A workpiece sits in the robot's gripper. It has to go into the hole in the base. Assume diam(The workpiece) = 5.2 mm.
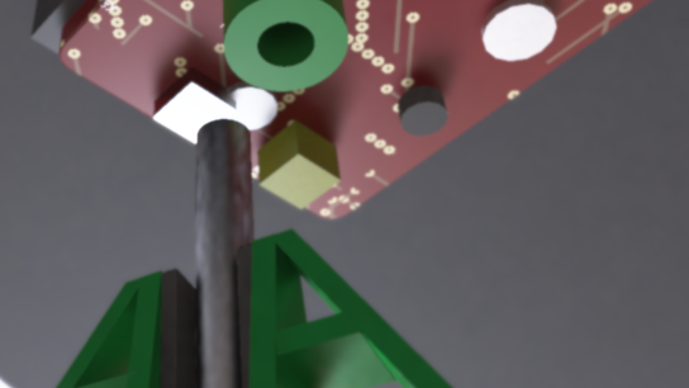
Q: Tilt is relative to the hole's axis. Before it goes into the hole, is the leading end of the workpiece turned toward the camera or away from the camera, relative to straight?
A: toward

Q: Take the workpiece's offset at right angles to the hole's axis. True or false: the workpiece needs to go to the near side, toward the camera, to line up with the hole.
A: True

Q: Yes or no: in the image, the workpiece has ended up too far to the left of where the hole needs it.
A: Yes

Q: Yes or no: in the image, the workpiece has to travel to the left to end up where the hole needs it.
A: No

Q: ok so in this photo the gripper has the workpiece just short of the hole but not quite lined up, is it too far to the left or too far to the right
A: too far to the left
